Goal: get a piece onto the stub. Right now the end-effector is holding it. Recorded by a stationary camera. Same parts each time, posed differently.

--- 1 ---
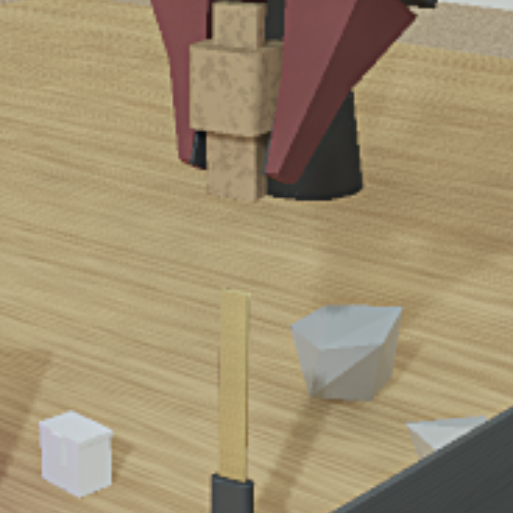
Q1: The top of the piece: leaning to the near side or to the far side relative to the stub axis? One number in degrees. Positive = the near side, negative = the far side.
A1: 0
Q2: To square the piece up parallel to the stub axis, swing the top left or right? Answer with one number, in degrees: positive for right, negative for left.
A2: 0
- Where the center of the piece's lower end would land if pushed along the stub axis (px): [235, 290]
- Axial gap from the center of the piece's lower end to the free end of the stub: 28.4 mm

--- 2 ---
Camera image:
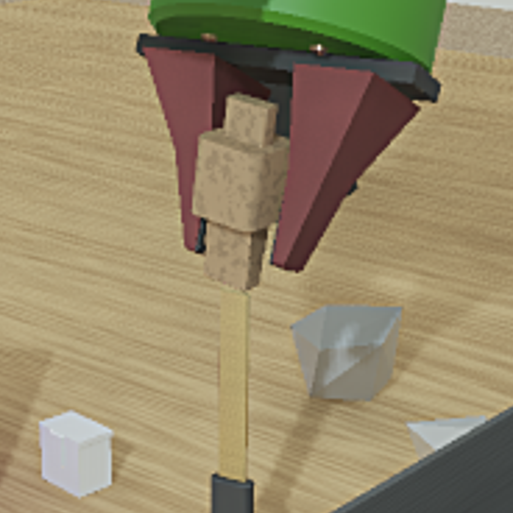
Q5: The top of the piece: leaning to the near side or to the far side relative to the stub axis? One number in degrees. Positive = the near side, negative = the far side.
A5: 3
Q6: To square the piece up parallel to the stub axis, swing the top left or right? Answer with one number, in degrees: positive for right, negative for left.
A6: -6
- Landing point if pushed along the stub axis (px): [230, 289]
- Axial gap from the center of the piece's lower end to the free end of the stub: 2.8 mm

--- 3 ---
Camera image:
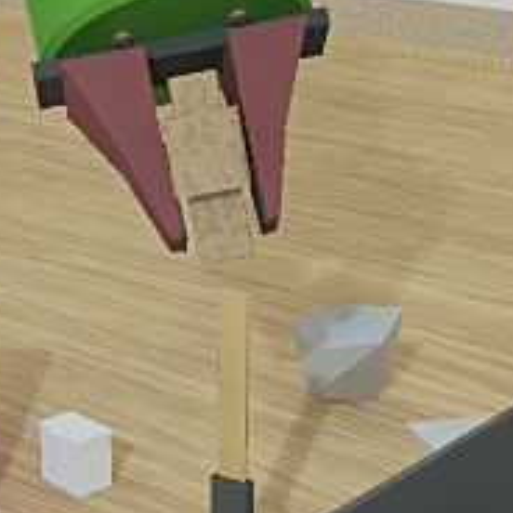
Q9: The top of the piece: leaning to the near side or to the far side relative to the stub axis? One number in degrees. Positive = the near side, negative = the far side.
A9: -12
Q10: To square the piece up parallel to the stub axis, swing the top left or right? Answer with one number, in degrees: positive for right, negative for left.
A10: 12
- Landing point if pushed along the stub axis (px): [227, 288]
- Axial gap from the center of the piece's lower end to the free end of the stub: 8.9 mm

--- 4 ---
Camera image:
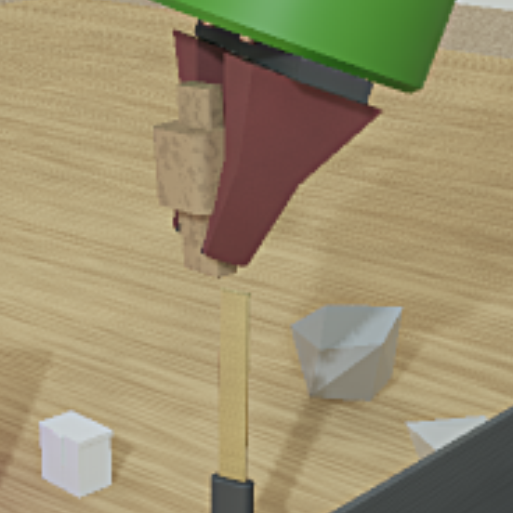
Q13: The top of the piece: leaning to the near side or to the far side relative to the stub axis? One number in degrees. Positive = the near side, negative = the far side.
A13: -1
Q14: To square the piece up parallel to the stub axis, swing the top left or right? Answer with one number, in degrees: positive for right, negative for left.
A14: 4
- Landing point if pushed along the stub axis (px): [210, 291]
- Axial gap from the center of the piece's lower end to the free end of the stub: 6.4 mm

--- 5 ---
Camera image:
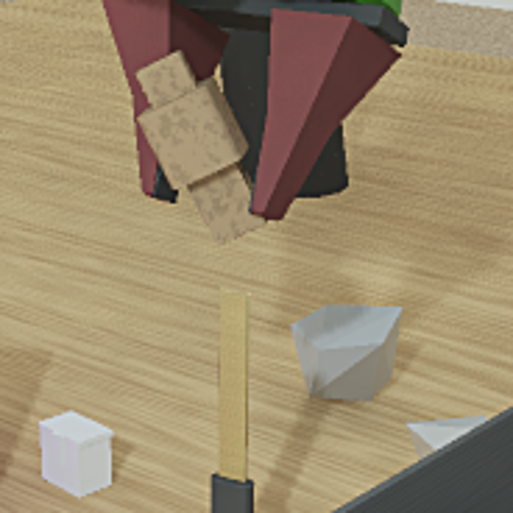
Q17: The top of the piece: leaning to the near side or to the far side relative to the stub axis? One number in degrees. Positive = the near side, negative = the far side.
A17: -7
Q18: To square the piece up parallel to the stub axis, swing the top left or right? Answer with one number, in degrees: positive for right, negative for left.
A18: 27
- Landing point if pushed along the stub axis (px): [242, 292]
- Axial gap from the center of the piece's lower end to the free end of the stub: 18.0 mm

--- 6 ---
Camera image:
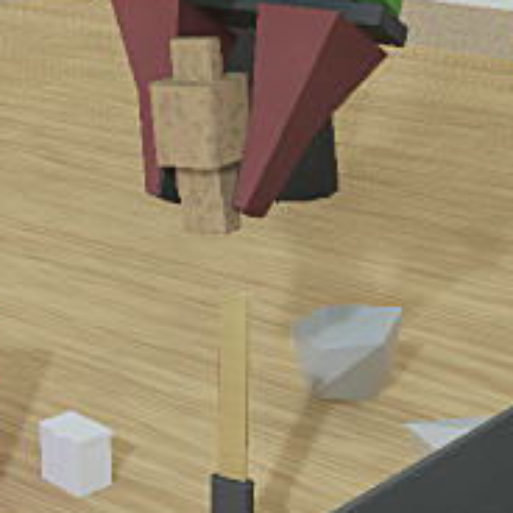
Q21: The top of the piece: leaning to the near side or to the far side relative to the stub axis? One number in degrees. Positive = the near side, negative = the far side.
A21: -3
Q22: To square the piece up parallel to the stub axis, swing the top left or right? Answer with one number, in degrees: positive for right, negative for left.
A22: 6
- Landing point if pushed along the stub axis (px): [211, 294]
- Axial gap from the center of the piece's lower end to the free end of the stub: 19.4 mm

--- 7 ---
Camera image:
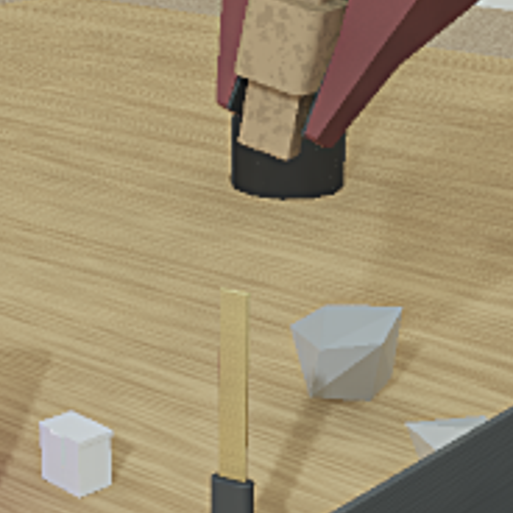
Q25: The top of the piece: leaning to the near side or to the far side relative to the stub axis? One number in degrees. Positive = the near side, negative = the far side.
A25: 5
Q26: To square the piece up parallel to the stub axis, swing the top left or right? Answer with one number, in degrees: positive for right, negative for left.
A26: -10
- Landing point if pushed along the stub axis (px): [264, 304]
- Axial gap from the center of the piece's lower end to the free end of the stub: 44.7 mm

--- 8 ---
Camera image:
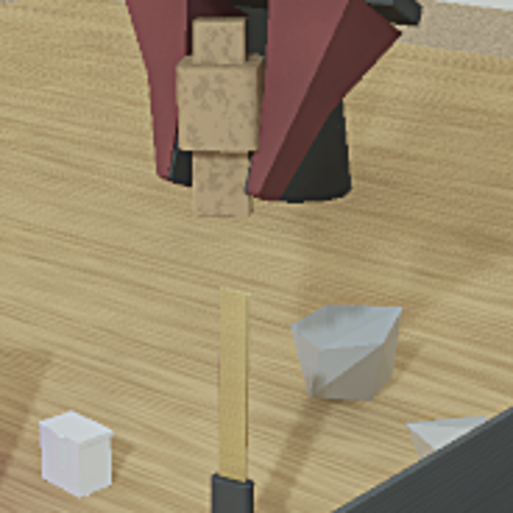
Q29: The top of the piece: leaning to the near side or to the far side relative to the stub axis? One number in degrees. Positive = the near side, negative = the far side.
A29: -1
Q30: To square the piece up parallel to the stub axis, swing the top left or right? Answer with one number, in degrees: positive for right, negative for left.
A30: 2
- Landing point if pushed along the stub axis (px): [222, 299]
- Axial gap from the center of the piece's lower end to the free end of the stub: 25.1 mm
